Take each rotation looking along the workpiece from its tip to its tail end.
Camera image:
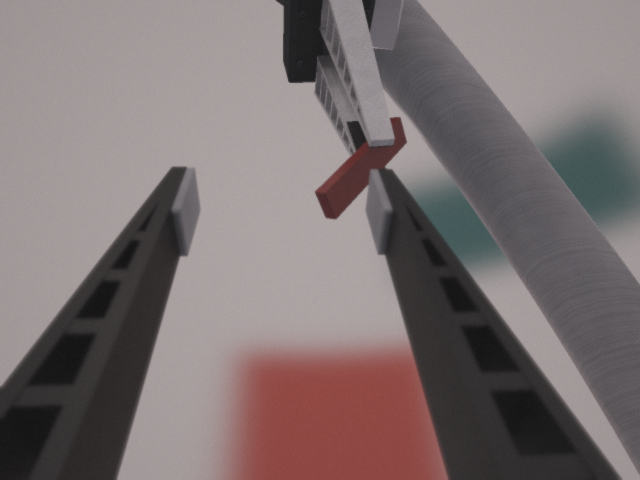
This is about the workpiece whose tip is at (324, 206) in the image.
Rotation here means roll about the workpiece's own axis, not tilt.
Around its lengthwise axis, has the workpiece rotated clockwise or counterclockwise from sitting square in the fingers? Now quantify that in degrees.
31° counterclockwise
